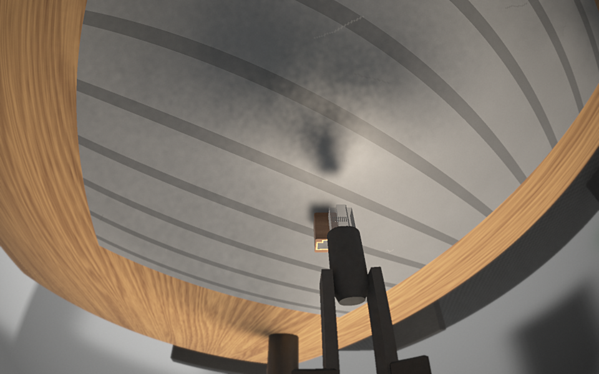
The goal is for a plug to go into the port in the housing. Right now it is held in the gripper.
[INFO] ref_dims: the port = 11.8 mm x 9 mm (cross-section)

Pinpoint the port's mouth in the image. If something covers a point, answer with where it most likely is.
(327, 245)

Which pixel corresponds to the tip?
(339, 211)

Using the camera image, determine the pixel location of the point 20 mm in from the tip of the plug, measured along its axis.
(344, 242)

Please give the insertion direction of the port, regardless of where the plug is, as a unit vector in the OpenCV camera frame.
[0.00, -0.66, 0.76]

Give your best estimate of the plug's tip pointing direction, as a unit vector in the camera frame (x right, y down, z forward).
[0.00, -0.66, 0.76]

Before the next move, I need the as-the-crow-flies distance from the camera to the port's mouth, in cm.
15.3 cm

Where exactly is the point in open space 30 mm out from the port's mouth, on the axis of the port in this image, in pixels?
(330, 289)

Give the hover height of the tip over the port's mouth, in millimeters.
1

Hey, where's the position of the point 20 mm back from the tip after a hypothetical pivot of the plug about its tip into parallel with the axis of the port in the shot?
(344, 242)

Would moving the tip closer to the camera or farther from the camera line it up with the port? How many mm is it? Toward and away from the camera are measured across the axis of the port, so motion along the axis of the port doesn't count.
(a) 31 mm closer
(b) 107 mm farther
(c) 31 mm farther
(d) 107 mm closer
c

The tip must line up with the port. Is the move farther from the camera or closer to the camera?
farther
